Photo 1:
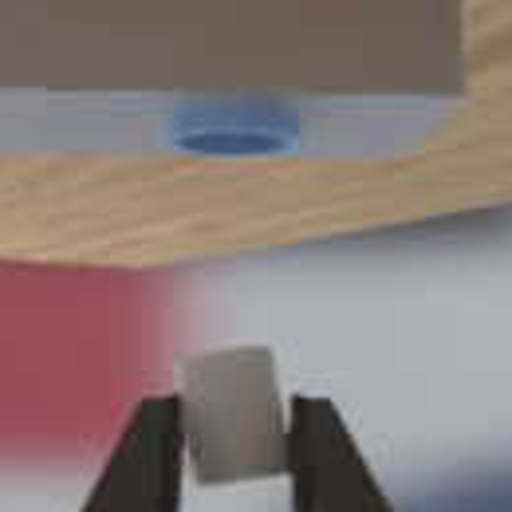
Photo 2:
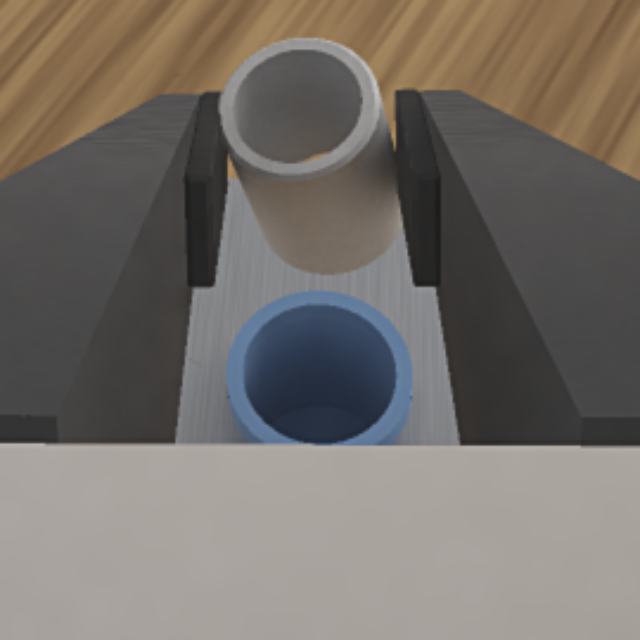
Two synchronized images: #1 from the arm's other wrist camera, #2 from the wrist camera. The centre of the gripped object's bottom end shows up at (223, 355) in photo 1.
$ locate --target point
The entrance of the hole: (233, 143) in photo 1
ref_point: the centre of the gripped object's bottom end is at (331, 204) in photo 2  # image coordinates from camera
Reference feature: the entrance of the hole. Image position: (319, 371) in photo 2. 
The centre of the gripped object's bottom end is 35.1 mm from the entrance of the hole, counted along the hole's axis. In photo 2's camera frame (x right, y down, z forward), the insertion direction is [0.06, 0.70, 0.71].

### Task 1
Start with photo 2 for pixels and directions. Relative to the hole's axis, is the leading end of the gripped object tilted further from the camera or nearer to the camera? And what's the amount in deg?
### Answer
further, 7 degrees
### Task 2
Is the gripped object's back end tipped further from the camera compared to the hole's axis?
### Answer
no
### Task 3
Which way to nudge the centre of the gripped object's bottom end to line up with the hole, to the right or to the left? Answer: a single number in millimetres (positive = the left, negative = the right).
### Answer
+1.6
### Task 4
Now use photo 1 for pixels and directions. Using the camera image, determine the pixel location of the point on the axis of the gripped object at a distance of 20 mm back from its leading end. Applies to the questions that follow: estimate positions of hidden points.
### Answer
(243, 477)
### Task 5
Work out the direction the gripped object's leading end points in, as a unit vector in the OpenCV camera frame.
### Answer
[-0.16, -0.93, 0.34]
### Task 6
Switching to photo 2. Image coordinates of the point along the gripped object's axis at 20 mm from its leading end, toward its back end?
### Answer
(298, 108)
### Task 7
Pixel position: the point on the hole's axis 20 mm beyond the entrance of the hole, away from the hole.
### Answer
(317, 282)
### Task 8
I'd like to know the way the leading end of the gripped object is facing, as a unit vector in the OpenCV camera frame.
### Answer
[0.23, 0.60, 0.77]
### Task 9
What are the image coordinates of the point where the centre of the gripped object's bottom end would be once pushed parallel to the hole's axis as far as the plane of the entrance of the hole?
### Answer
(332, 371)
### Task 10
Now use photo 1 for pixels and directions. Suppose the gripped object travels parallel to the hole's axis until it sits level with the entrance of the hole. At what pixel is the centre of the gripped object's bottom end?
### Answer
(223, 143)
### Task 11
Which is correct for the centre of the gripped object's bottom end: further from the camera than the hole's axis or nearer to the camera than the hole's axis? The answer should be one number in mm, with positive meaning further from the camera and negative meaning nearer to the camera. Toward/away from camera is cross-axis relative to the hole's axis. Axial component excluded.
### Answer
+0.1
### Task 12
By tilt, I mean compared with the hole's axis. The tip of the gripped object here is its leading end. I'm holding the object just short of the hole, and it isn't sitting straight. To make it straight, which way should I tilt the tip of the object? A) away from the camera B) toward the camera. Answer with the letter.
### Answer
B
